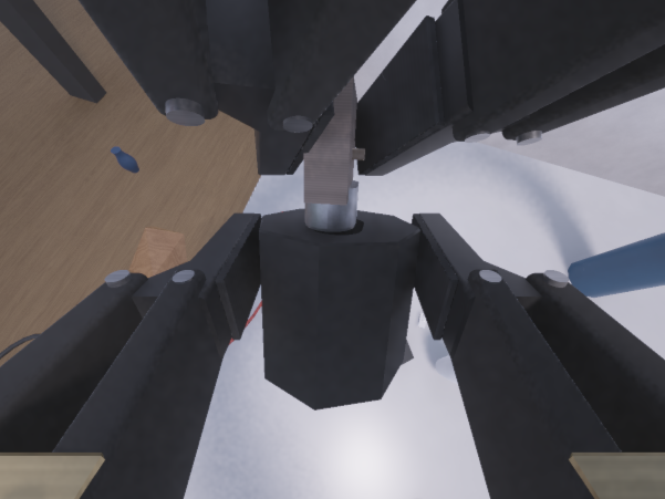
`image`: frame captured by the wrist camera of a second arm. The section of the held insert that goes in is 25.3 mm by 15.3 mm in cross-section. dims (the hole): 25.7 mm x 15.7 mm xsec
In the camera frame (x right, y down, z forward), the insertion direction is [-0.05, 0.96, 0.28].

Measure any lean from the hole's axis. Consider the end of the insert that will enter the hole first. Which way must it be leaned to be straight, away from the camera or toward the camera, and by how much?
Toward the camera, 3°
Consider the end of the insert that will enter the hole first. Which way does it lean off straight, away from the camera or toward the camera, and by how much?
Away from the camera, 3°
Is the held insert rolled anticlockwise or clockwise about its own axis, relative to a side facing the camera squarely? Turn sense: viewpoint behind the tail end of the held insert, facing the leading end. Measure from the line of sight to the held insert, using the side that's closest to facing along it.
clockwise
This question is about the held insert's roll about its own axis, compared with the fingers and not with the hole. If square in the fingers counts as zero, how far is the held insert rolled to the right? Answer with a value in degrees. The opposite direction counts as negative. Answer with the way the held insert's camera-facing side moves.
-26
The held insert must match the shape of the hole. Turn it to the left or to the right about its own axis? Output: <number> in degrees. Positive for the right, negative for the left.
-4
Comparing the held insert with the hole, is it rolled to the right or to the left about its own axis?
right
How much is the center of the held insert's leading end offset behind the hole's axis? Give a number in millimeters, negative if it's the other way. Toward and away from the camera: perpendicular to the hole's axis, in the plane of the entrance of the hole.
-2
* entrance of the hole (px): (339, 224)
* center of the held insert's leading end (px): (332, 220)
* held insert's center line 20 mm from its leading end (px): (334, 155)
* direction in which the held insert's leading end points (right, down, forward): [-0.04, 0.94, 0.33]
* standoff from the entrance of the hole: 2 mm
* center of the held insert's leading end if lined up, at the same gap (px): (339, 219)
